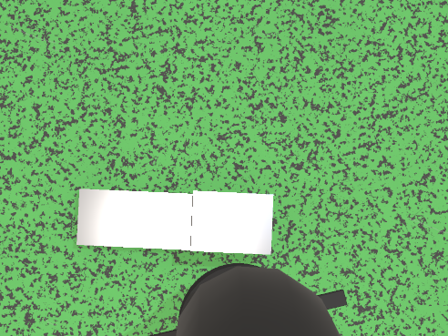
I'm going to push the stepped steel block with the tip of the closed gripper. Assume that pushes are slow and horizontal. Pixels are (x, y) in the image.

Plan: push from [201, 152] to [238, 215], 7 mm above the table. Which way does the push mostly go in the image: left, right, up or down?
down

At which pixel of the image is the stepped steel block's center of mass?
[201, 222]

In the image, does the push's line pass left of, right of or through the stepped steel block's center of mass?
Right of it

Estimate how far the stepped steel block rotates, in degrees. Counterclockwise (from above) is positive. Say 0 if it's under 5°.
-14
